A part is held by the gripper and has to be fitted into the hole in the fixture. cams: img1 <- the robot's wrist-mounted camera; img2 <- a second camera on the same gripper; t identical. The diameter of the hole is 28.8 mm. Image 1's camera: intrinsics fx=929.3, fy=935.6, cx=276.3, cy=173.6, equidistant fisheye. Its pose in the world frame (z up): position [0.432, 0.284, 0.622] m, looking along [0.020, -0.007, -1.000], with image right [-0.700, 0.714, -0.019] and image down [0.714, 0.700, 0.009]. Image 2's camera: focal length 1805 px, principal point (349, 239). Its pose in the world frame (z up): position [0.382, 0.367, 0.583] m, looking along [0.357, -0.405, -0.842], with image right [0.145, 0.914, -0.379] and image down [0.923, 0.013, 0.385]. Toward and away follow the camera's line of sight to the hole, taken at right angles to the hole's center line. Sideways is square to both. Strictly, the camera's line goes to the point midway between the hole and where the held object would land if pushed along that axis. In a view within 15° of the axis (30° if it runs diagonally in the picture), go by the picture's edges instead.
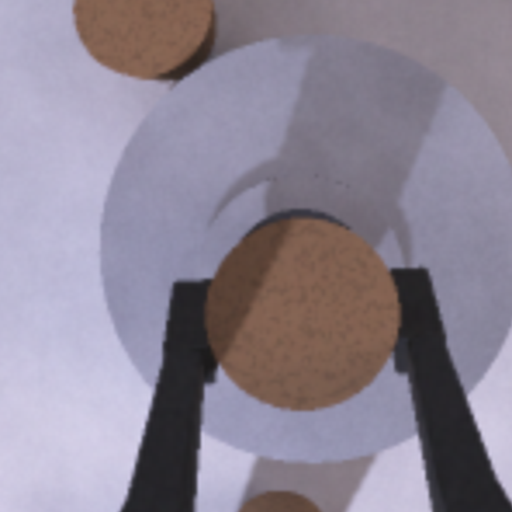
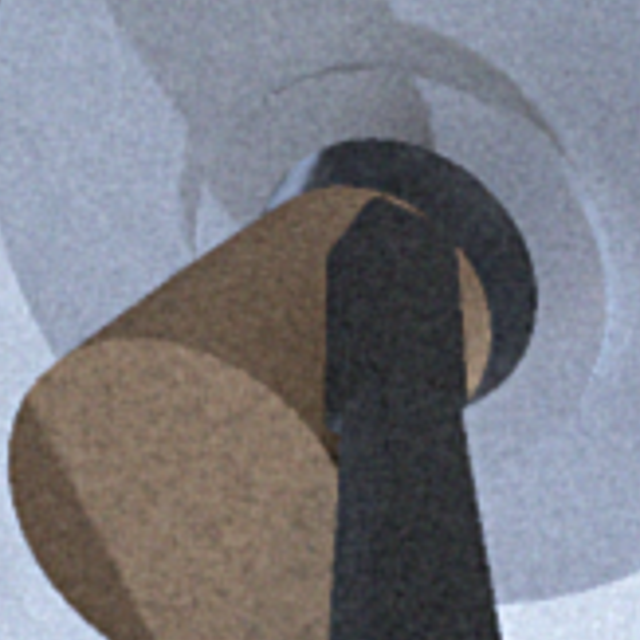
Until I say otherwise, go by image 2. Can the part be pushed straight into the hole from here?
Yes. It's lined up and straight, so slide it straight in.
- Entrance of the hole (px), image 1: (300, 281)
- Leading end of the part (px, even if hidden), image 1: (301, 285)
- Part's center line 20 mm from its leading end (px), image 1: (301, 300)
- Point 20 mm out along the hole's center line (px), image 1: (301, 295)
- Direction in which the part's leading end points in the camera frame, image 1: [0.02, -0.01, 1.00]
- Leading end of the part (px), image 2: (360, 313)
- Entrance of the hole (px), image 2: (392, 280)
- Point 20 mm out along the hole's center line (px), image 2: (308, 374)
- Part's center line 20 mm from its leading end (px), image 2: (269, 415)
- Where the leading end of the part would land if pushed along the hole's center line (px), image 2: (391, 278)
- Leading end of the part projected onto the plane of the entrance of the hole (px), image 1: (300, 280)
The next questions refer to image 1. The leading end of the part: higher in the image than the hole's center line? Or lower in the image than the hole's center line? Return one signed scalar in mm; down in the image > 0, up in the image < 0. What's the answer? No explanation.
-0.2
